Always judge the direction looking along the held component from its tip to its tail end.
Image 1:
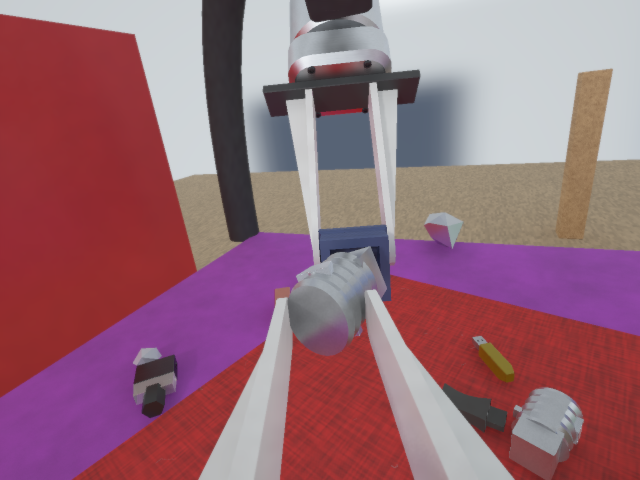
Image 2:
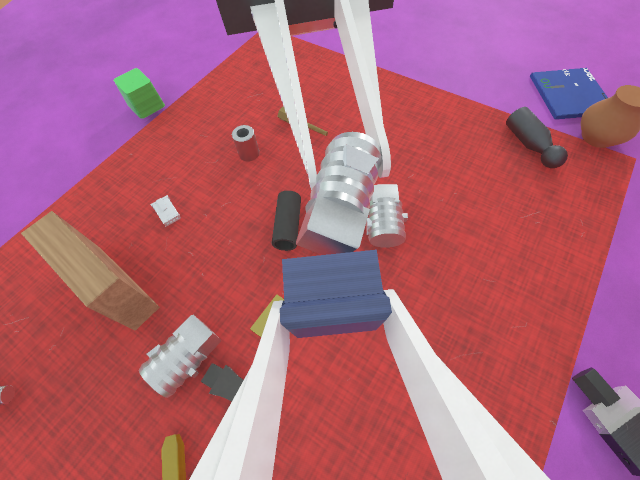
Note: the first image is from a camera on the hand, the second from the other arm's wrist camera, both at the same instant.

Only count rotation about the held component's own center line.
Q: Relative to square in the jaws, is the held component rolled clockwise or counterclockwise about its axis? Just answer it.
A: Clockwise
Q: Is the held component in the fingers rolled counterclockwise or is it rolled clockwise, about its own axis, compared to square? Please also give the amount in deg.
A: Clockwise, 19°
